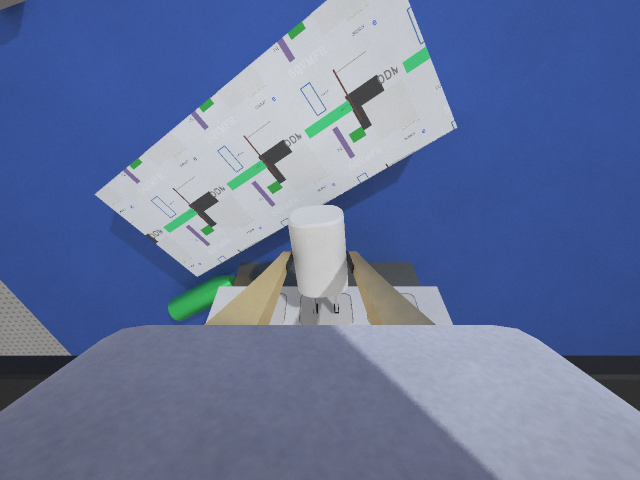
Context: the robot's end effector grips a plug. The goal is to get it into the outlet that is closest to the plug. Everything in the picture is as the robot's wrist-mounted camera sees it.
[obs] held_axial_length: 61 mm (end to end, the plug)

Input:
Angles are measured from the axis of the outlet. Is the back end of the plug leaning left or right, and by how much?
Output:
Left, 5.8°
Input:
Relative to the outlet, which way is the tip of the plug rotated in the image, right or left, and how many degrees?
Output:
Right, 5.8 degrees
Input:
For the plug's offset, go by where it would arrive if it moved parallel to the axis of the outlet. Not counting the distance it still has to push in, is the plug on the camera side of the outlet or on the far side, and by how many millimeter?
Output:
On the camera side, 3.9 mm.
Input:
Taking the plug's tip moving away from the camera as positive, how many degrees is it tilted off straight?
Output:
-9.5°
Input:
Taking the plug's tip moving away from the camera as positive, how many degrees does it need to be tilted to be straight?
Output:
9.5°
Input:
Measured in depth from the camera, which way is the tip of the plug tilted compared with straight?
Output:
Toward the camera
